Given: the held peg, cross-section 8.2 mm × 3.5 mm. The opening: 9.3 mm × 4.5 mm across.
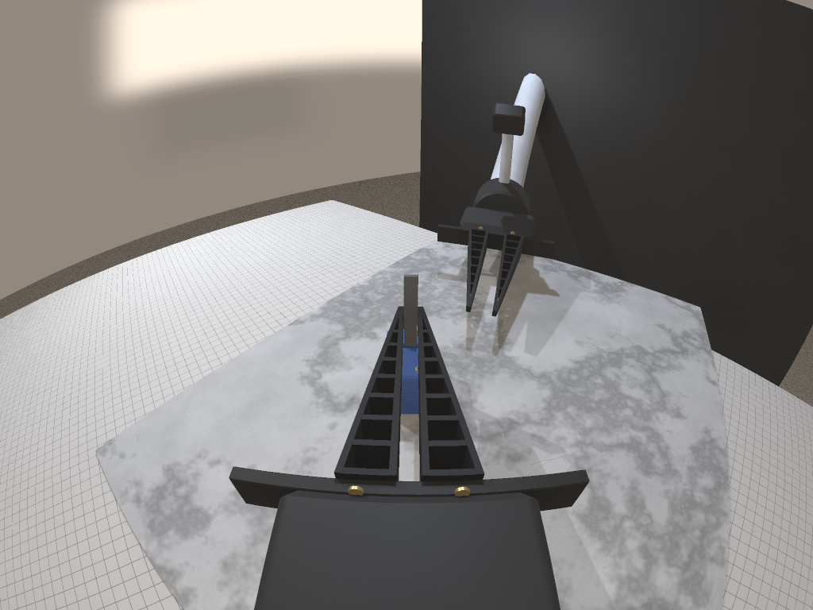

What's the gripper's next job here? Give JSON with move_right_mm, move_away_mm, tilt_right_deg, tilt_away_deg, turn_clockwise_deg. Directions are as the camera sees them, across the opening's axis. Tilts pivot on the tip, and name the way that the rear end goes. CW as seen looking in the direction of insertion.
{"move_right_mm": 0.0, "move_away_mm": -0.2, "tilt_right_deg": 0, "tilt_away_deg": 0, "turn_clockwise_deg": 0}
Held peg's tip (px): (410, 345)
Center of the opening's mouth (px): (410, 345)
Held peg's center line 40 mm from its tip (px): (410, 289)
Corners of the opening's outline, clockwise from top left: (403, 343), (417, 343), (417, 347), (403, 347)
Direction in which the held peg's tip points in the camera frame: [0.00, 0.85, 0.53]
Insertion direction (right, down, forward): [0.00, 0.85, 0.53]
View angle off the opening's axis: 53°
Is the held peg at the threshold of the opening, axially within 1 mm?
Yes
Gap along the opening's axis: 0.2 mm
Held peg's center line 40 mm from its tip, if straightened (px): (411, 289)
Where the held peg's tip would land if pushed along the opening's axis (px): (410, 345)
